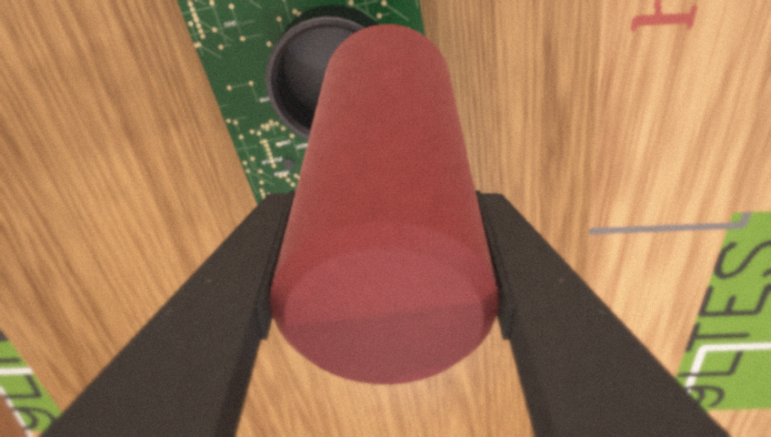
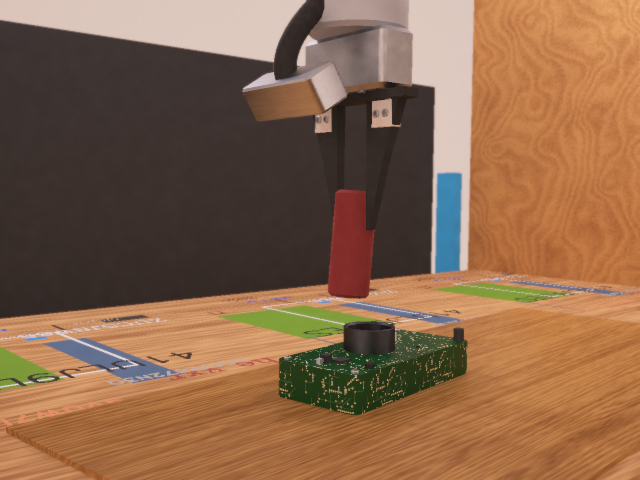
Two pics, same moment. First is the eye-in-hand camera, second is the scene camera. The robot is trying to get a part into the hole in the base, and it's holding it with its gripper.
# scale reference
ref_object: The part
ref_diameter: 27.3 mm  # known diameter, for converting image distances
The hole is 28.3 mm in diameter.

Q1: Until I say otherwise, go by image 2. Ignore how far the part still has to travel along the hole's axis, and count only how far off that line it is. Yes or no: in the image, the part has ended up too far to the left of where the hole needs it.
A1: Yes
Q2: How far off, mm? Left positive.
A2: 14.2 mm
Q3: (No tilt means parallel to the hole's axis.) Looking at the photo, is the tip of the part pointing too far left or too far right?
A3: It's pointing too far left.
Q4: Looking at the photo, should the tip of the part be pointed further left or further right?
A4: It should be pointed further right.
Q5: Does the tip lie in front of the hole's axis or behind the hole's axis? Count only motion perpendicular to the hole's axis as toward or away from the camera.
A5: Behind
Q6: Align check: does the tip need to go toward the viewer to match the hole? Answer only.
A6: Yes
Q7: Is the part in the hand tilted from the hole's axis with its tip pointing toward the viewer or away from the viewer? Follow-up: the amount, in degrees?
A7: 2.8° toward
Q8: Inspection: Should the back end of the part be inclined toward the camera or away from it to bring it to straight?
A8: The back end should be inclined 2.8° toward the camera.
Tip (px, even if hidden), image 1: (387, 84)
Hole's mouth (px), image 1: (331, 86)
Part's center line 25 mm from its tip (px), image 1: (386, 140)
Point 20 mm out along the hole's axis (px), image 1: (323, 115)
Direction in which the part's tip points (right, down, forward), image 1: [0.01, -0.60, 0.80]
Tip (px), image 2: (348, 296)
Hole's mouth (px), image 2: (369, 325)
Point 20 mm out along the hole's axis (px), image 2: (369, 295)
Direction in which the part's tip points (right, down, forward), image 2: [-0.08, 1.00, 0.02]
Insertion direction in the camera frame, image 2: [-0.01, 1.00, 0.07]
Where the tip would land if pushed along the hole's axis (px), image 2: (347, 323)
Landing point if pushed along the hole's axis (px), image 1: (387, 60)
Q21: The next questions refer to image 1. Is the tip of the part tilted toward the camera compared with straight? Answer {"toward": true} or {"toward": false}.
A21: {"toward": true}
